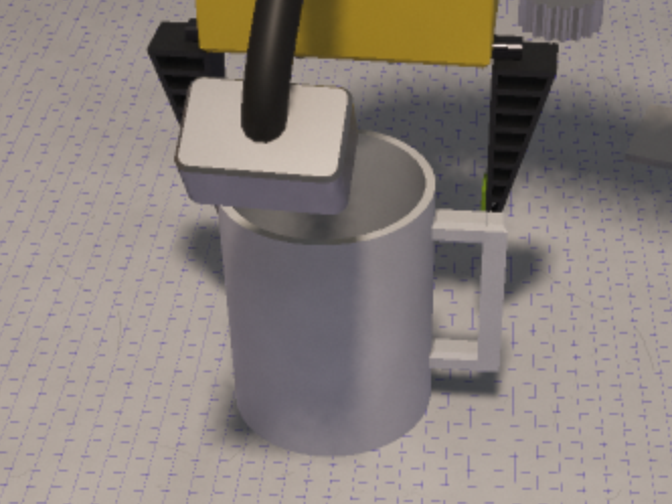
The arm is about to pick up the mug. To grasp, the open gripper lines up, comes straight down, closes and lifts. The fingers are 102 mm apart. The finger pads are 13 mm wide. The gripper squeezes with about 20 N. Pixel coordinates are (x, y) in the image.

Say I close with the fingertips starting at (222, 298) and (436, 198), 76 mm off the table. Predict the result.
It's held firmly, and lifts cleanly.
